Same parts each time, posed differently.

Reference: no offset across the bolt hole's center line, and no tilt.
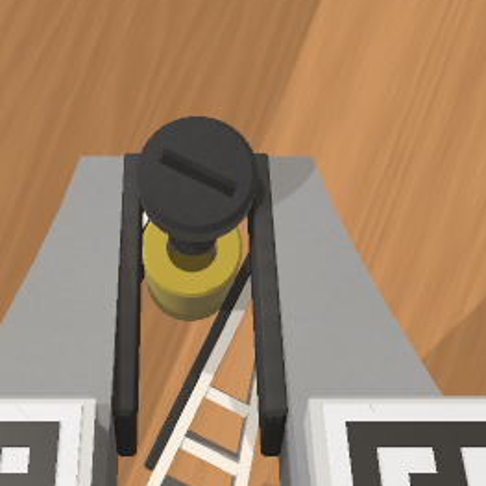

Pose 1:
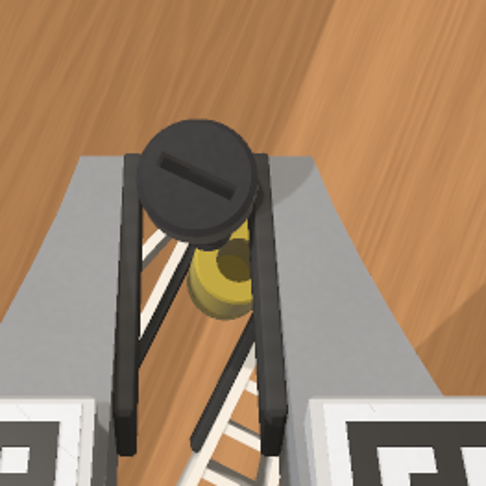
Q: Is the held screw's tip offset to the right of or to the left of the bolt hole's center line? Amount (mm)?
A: left, 6.4 mm
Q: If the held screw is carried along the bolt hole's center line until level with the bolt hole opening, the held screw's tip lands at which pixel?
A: (194, 263)
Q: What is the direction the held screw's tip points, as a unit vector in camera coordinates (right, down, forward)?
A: [0.07, 0.19, 0.98]

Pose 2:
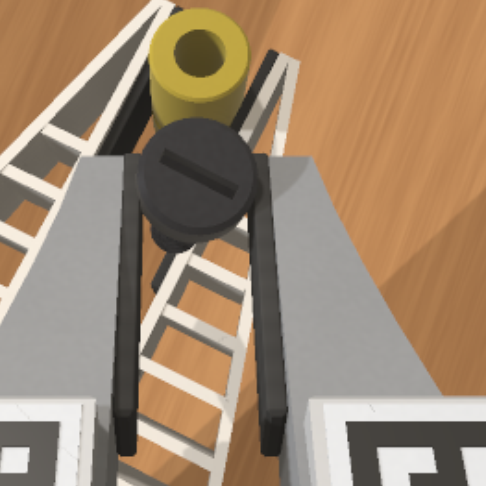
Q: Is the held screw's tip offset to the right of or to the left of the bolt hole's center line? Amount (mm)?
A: left, 2.2 mm
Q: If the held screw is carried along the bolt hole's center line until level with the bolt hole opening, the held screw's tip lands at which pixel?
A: (175, 231)
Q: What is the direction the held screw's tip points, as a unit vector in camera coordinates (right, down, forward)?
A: [-0.09, 0.21, 0.97]

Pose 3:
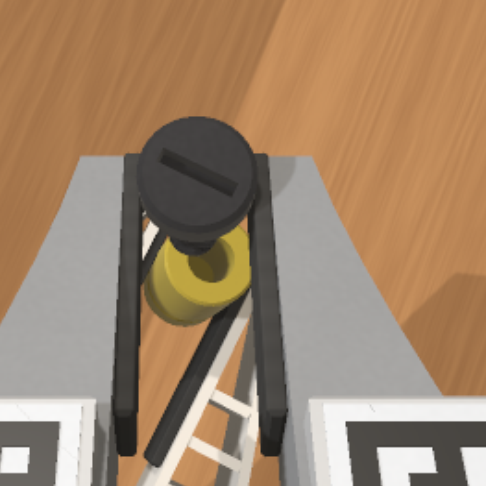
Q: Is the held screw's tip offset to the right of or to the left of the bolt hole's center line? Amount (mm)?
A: left, 5.4 mm
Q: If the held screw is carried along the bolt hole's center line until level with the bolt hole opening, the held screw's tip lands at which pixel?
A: (171, 259)
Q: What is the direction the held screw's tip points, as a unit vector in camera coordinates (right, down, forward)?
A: [0.00, 0.22, 0.97]

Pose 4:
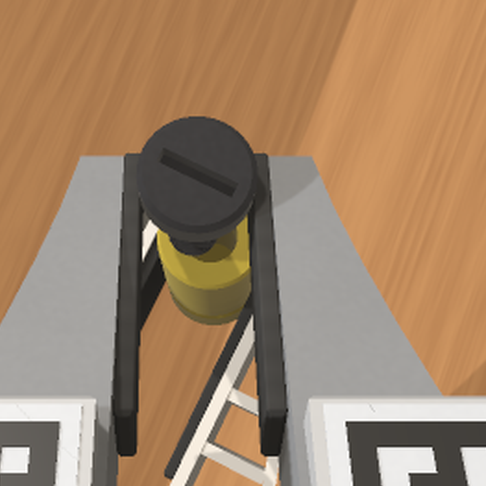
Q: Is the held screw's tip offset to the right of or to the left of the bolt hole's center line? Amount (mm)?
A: left, 1.9 mm
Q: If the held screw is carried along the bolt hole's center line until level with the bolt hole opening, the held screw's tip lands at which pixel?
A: (193, 234)
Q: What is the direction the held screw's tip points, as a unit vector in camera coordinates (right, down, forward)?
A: [0.00, 0.22, 0.97]

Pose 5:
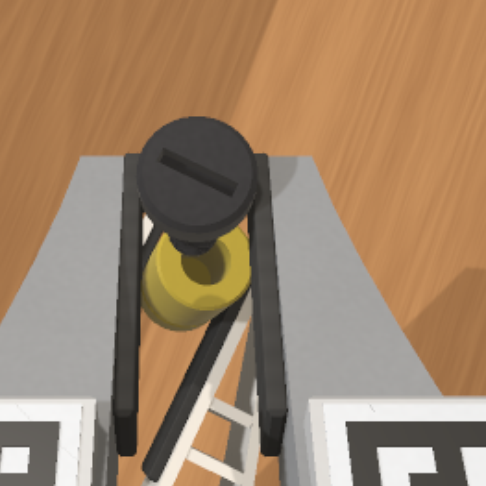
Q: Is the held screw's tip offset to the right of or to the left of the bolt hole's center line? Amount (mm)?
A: left, 3.2 mm
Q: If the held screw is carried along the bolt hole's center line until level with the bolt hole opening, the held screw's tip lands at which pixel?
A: (181, 248)
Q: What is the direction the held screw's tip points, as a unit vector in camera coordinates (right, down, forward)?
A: [0.00, 0.22, 0.97]

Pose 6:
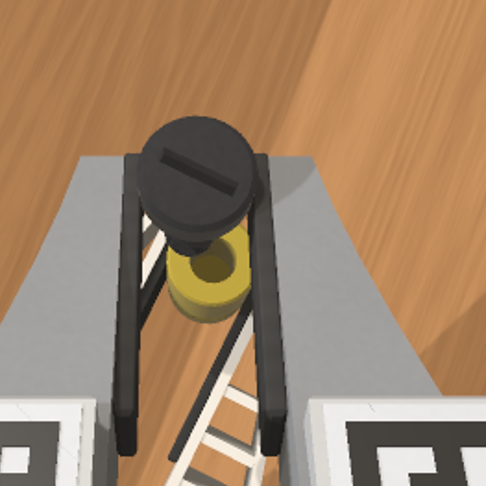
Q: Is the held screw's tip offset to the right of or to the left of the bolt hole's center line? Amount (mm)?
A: left, 3.5 mm
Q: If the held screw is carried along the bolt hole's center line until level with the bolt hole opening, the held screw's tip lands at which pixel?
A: (187, 261)
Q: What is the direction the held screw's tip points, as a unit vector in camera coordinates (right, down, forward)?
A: [-0.02, 0.23, 0.97]
